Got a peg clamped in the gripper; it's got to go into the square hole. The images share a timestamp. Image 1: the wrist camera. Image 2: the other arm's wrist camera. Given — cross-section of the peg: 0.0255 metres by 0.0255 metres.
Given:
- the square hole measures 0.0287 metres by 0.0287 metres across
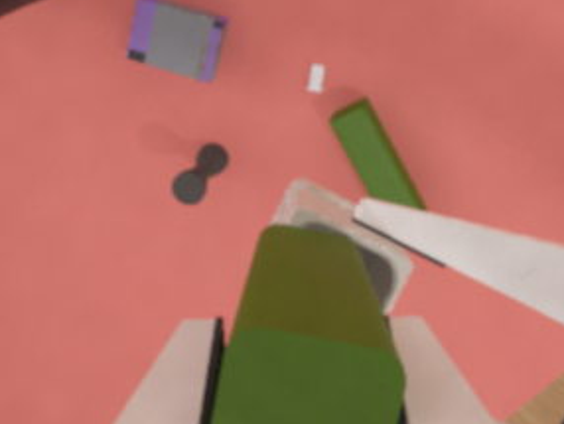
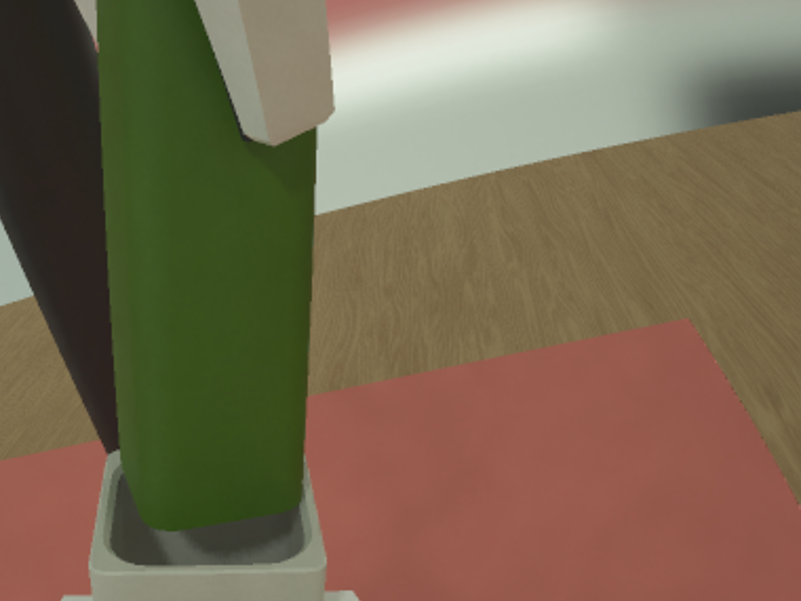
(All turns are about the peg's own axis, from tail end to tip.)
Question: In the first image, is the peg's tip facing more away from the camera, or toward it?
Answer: away

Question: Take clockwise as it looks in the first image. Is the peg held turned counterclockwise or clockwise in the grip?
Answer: clockwise

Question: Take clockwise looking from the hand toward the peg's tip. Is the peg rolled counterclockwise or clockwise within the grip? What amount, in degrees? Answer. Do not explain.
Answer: clockwise, 11.9 degrees
